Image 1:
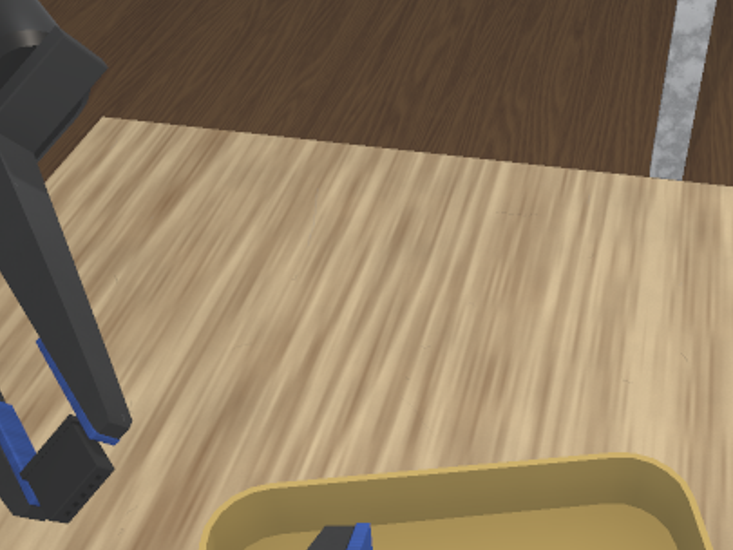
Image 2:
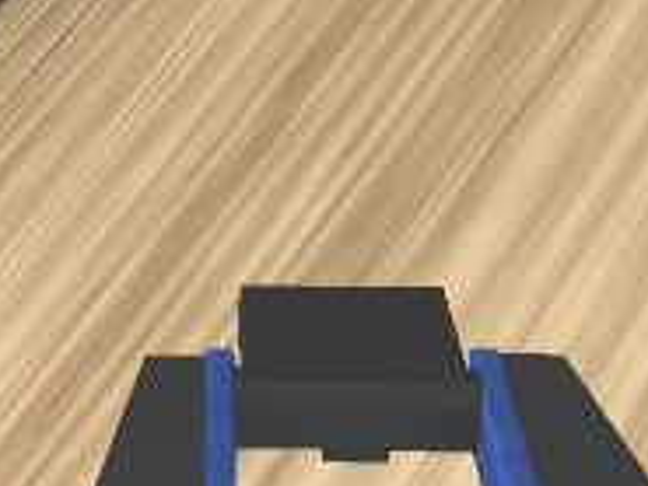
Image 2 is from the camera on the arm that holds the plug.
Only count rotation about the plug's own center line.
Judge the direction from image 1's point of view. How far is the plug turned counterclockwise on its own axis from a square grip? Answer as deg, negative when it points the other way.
2
